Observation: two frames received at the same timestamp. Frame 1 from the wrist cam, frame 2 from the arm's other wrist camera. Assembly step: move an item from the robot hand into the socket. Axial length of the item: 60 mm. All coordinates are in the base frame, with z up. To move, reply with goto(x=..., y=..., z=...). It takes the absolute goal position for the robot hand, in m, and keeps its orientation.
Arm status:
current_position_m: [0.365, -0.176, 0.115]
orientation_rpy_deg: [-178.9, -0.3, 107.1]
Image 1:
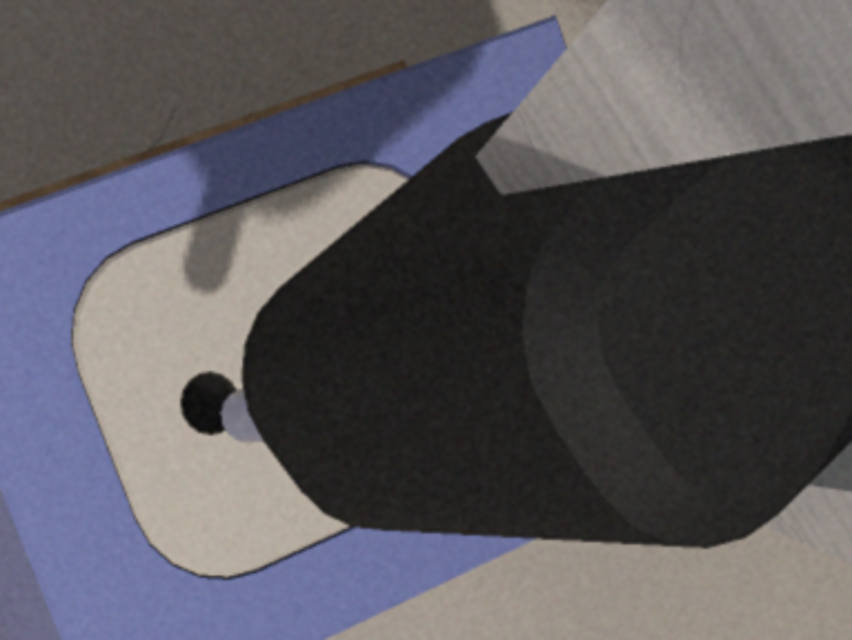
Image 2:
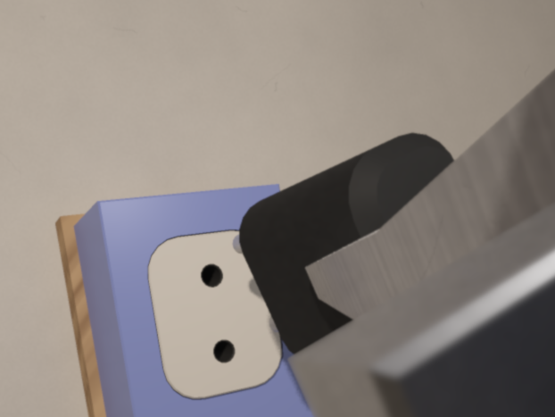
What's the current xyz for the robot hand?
[0.365, -0.176, 0.115]

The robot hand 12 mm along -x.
goto(x=0.353, y=-0.176, z=0.115)
